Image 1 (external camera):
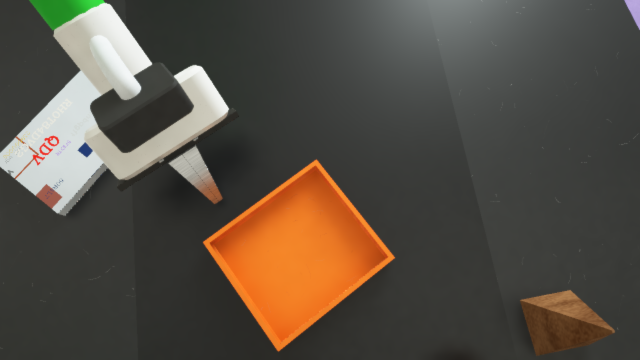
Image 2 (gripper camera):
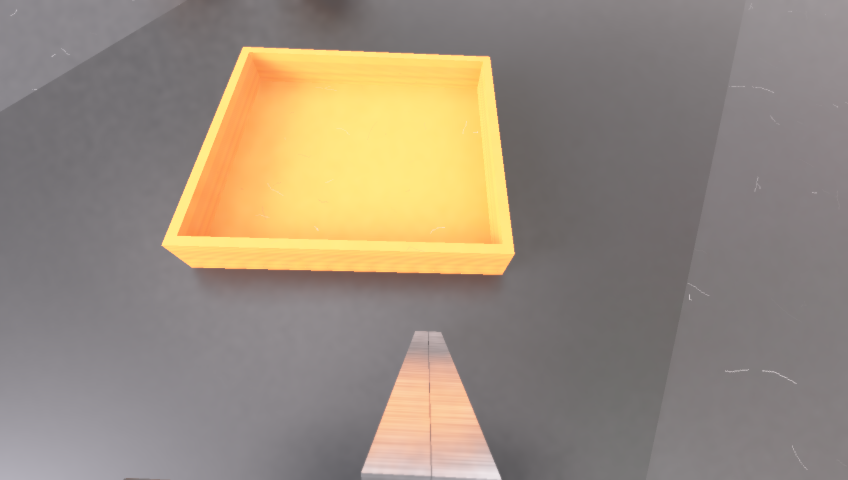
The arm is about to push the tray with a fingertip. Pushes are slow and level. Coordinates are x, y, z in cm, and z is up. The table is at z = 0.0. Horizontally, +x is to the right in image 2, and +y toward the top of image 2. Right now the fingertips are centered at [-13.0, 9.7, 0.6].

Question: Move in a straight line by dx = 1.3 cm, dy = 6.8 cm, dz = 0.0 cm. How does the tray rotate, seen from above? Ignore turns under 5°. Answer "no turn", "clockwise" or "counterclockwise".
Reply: counterclockwise
